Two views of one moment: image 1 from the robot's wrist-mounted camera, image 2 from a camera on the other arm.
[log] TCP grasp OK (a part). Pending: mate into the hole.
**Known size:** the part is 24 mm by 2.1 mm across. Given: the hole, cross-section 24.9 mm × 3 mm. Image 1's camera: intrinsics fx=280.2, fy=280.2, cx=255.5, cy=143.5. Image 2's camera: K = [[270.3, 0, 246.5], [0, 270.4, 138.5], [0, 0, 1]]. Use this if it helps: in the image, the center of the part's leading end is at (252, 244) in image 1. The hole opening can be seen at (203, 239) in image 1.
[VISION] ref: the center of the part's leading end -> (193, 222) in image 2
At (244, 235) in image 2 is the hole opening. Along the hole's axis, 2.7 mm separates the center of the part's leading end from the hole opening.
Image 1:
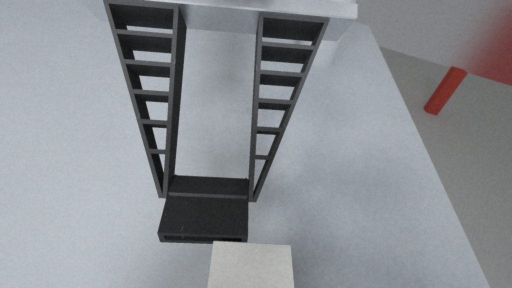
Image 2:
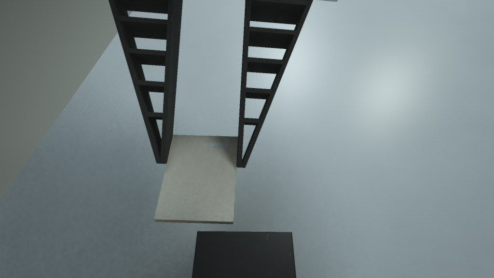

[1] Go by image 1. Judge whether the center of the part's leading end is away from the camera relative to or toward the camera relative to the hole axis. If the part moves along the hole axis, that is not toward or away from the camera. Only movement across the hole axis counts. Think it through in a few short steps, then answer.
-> Image 1: leading end at (252, 244), hole at (203, 239)
Image 2: leading end at (193, 222), hole at (244, 235)
Let g be the gap along the axis, d the offset away from image 1's camera, and s the offset to the right in image 1
s ≈ 15.5 mm
In image 1 it looks 0.4 mm out along the axis: 0.9 g + 0.43 d - 0.04 s = 0.4
In image 2 it looks 3.6 mm out along the axis: 0.95 g - 0.3 d = 3.6
Solving: g = 2.7 mm, d = -3.3 mm
Final answer: Toward
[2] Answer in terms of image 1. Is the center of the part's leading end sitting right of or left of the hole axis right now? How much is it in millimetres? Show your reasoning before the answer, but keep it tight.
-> Leading end at (252, 244), hole at (203, 239)
Gap along the axis ≈ 2.7 mm
Pushed straight in, it lands at (252, 236)
Its miss has a component of 48.2 px right
Scale that way ≈ 3.11 px/mm
Offset = 48.2 / 3.11 = 15.5 mm
Final answer: Right, 15.5 mm
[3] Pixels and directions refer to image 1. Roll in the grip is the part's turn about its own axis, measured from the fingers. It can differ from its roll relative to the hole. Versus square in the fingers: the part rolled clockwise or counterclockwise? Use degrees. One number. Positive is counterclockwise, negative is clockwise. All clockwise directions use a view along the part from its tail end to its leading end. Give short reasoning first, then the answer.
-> Across its leading end, its midline runs from (213, 242) to (289, 246)
Square in the fingers, that would run from (213, 243) to (290, 244)
So it's rolled about 4° clockwise
Final answer: -4
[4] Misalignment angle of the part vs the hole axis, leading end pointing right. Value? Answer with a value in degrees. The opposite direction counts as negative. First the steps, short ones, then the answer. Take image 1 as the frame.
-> Leading end at (252, 244)
10 mm back along its center line: (251, 277)
If it were straight, that would be at (251, 277)
The difference has a component of 0.7 px left
At about 3.47 px/mm, that's 0.7 / 3.47 = 0.2 mm
Its tail end leans asin(0.2 / 10) = 1° that way, so its leading end points right
Final answer: 1
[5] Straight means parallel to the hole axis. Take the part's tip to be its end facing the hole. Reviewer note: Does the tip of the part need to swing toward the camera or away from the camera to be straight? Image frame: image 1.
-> The tip needs to swing 2° toward the camera.
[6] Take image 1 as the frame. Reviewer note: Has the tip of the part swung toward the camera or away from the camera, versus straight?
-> The tip has swung 2° away from the camera.
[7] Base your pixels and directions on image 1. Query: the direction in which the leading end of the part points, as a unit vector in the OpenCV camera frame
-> [0.01, -0.68, 0.74]
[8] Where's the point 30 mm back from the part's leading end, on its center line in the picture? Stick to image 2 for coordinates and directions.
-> (205, 141)
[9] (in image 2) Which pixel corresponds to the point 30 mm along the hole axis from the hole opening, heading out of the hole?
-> (245, 154)
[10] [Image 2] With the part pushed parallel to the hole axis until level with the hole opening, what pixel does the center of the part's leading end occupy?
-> (192, 231)
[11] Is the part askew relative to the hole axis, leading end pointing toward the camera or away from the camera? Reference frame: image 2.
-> Away
